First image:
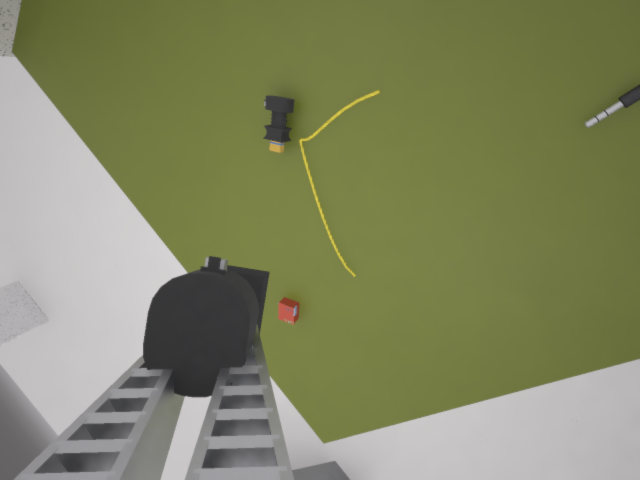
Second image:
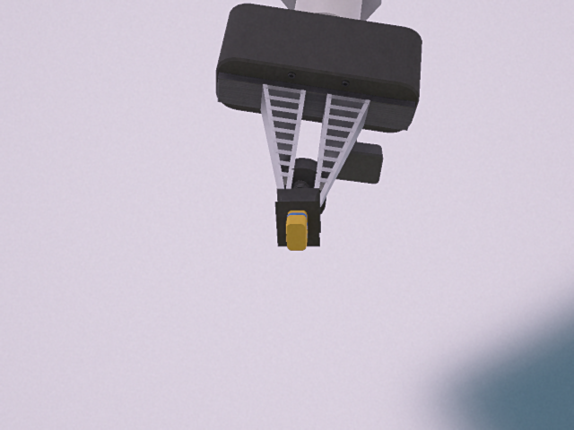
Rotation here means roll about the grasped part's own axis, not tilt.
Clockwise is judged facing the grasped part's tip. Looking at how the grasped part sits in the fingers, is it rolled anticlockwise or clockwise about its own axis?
Anticlockwise

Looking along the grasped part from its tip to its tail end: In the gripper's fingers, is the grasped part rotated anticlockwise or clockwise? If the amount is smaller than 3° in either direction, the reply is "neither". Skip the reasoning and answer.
Anticlockwise
